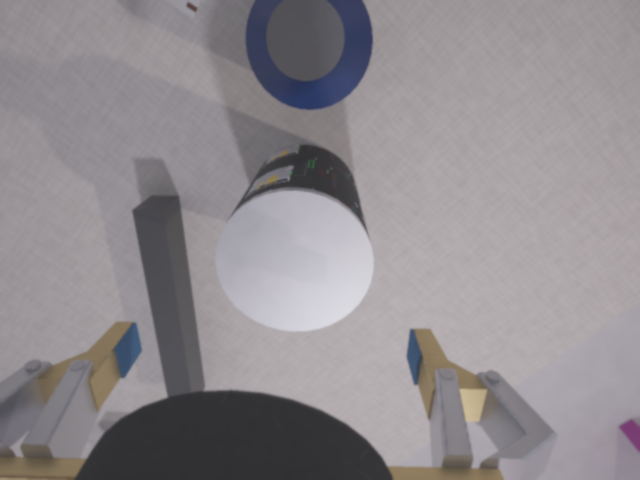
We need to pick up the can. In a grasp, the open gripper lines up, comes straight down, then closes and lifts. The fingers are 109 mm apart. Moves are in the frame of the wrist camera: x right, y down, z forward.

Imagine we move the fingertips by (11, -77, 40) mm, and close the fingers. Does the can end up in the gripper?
No

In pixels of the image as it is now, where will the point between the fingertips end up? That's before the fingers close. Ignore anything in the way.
(304, 167)

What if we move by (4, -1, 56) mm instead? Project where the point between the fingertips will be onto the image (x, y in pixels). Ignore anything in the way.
(293, 312)

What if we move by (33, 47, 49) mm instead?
(346, 404)
